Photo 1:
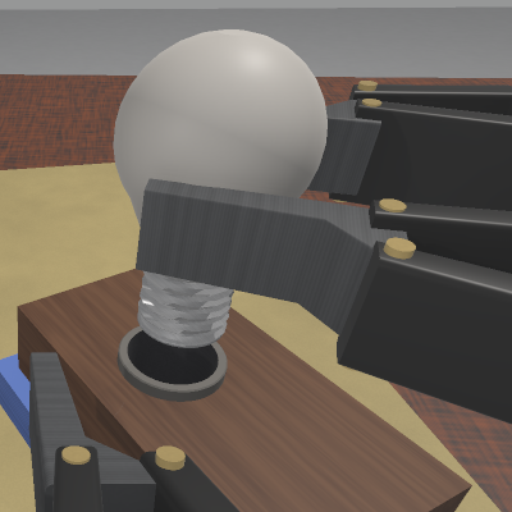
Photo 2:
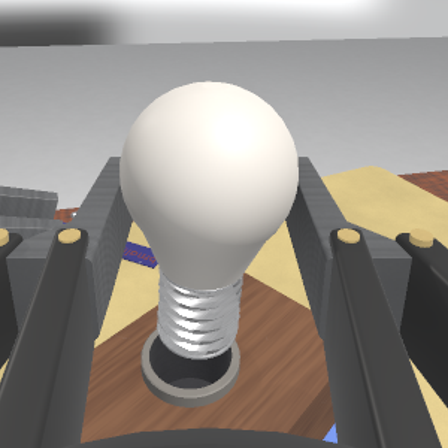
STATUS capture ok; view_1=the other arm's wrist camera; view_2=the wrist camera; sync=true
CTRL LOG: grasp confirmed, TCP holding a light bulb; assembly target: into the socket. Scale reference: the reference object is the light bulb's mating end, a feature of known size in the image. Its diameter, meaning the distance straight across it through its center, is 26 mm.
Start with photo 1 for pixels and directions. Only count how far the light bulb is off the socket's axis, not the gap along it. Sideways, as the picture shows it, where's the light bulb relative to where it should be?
Too far right
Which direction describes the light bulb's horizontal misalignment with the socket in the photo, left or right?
Right
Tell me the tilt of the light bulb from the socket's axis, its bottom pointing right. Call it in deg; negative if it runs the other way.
0
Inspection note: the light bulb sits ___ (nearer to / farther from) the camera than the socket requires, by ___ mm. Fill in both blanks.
Farther from, 1.9 mm
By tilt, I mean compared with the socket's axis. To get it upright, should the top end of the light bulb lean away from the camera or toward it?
toward
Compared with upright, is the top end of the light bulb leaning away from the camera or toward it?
away
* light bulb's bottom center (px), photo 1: [179, 323]
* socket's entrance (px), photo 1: [172, 353]
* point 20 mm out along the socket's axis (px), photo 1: [181, 300]
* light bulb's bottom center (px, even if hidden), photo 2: [197, 329]
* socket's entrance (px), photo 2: [190, 353]
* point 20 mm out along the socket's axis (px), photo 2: [191, 303]
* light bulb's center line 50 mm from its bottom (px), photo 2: [207, 189]
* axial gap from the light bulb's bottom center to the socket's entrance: 10.5 mm
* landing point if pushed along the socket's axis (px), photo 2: [196, 354]
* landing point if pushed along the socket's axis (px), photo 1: [174, 350]
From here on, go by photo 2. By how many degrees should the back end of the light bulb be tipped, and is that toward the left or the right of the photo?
2°, toward the left.
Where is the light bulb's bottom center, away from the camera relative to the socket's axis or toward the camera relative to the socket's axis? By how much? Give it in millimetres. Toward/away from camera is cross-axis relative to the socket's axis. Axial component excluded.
toward, 0.6 mm
